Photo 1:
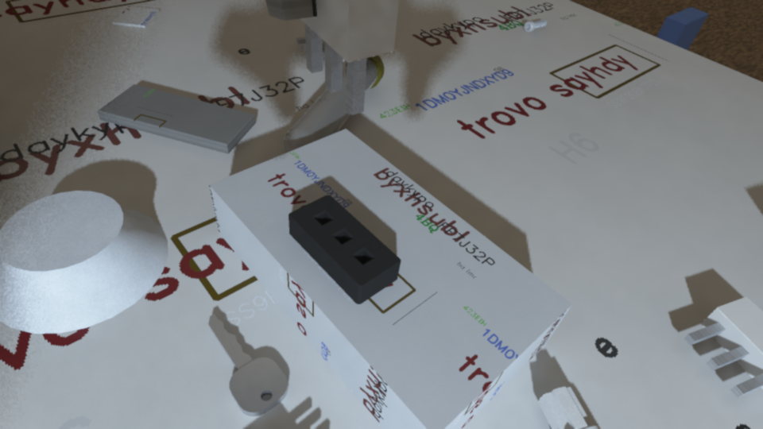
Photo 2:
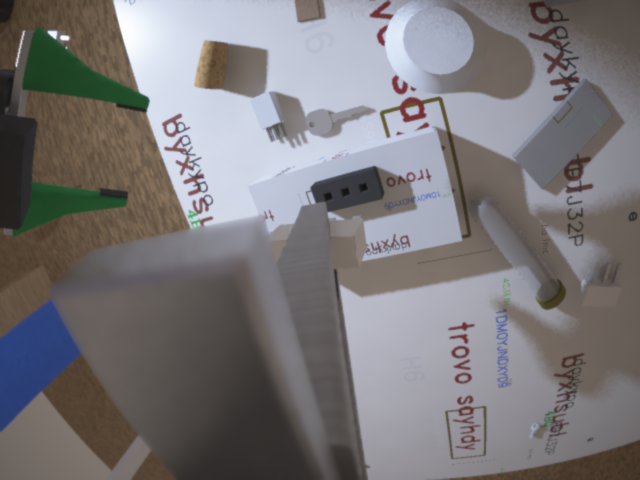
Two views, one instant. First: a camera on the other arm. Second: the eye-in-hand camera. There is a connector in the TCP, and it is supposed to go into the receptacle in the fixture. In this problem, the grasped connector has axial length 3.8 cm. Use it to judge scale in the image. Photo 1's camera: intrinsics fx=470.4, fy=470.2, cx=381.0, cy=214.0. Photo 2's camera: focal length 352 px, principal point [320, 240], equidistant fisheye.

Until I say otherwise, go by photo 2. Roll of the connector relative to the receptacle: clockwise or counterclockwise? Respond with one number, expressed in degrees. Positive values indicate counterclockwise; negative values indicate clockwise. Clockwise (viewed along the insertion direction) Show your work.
Across its leading end, its midline runs from [305, 223] to [361, 219]
Matched to the receptacle, that would run from [306, 227] to [360, 214]
So it's rolled about 9° clockwise
=> -9
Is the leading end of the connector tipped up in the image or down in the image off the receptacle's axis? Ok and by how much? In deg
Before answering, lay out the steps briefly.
Leading end at [332, 221]
10 mm back along its center line: [327, 228]
If it were straight, that would be at [328, 229]
The difference has a component of 0.7 px up in the image
At about 2.05 px/mm, that's 0.7 / 2.05 = 0.3 mm
Its tail end leans asin(0.3 / 10) = 2° that way, so its leading end points down in the image
=> down, 2°
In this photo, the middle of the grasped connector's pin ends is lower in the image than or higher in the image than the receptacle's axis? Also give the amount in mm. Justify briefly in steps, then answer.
Leading end at [332, 221], receptacle at [345, 192]
Gap along the axis ≈ 59.2 mm
Pushed straight in, it lands at [353, 187]
Its miss has a component of 5.8 px up in the image
Scale that way ≈ 1.51 px/mm
Offset = 5.8 / 1.51 = 3.8 mm
=> higher, 3.8 mm
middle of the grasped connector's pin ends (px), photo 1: [333, 88]
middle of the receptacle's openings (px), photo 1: [343, 236]
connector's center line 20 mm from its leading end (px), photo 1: [333, 20]
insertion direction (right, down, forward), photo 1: [-0.10, 0.71, 0.70]
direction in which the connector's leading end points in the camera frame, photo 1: [-0.08, 0.69, 0.72]
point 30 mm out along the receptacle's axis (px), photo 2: [335, 207]
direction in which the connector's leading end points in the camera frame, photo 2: [0.27, -0.38, 0.89]
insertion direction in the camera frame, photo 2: [0.26, -0.41, 0.88]
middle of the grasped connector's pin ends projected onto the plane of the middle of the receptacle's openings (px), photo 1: [329, 229]
